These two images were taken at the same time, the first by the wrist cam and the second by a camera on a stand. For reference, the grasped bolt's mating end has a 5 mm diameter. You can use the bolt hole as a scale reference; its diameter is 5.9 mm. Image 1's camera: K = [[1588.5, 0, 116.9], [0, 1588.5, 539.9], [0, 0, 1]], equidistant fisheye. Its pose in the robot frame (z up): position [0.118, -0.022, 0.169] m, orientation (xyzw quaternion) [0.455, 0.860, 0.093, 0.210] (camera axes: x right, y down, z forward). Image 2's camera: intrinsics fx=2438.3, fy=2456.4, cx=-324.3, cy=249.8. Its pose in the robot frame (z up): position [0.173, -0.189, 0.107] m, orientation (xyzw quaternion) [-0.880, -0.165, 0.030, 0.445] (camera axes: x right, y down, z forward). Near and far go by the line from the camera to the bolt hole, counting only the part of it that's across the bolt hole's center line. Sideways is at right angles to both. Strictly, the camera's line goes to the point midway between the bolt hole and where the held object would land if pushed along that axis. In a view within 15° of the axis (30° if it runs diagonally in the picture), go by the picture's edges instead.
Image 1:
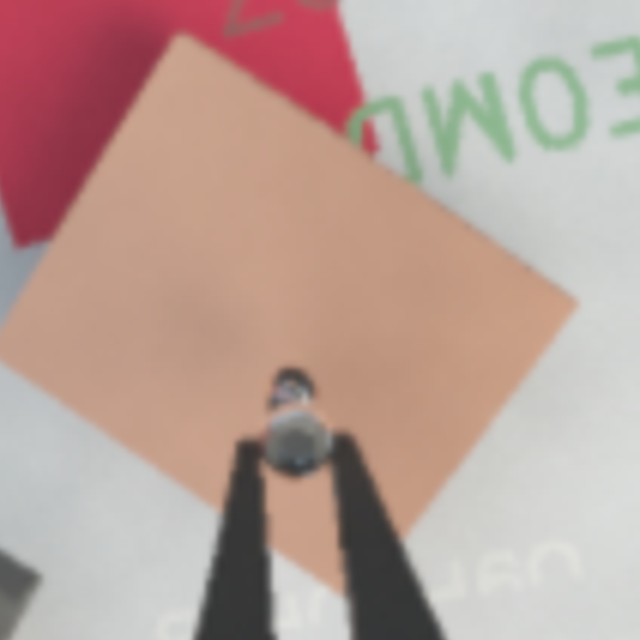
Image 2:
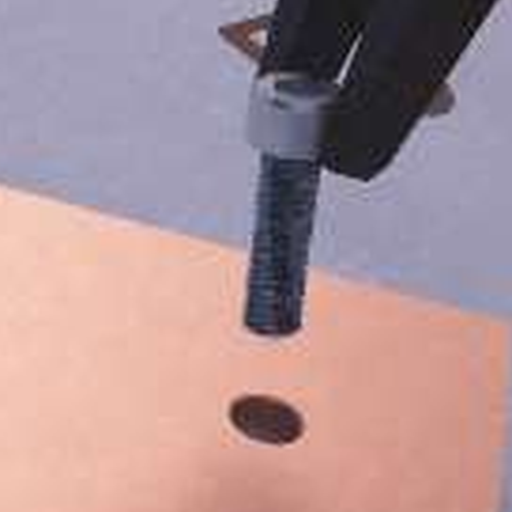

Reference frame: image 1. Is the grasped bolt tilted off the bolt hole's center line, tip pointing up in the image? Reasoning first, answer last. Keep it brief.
Tip at [288, 400]
20 mm back along its center line: [296, 444]
If it were straight, that would be at [256, 449]
The difference has a component of 7.0 px up in the image
At about 8.63 px/mm, that's 7.0 / 8.63 = 0.8 mm
Its rear end leans asin(0.8 / 20) = 2° that way, so its tip points down in the image
Answer: no
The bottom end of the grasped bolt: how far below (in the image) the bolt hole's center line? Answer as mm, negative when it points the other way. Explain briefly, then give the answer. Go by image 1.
Tip at [288, 400], bolt hole at [290, 391]
Gap along the axis ≈ 9.2 mm
Pushed straight in, it lands at [301, 381]
Its miss has a component of 10.8 px up in the image
Scale that way ≈ 7.53 px/mm
Offset = 10.8 / 7.53 = 1.4 mm
Answer: -1.4
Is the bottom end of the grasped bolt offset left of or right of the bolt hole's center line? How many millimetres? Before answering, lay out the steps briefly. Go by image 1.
Tip at [288, 400], bolt hole at [290, 391]
Gap along the axis ≈ 9.2 mm
Pushed straight in, it lands at [301, 381]
Its miss has a component of 9.7 px right
Scale that way ≈ 7.73 px/mm
Offset = 9.7 / 7.73 = 1.3 mm
Answer: 1.3 mm right
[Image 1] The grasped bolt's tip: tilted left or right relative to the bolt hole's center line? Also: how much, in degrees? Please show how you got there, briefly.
Tip at [288, 400]
20 mm back along its center line: [296, 444]
If it were straight, that would be at [256, 449]
The difference has a component of 39.0 px right
At about 8.94 px/mm, that's 39.0 / 8.94 = 4.4 mm
Its rear end leans asin(4.4 / 20) = 13° that way, so its tip points left
Answer: 13° left
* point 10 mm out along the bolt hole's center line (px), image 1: [276, 412]
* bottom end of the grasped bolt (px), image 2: [270, 326]
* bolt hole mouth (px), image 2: [266, 418]
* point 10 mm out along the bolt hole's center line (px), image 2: [295, 326]
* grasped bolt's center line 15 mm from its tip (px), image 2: [291, 158]
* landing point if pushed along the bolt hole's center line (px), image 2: [245, 410]
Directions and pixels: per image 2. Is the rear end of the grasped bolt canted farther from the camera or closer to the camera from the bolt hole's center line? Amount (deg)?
9° farther
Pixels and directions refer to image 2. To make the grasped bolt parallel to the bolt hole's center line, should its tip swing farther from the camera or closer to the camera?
farther
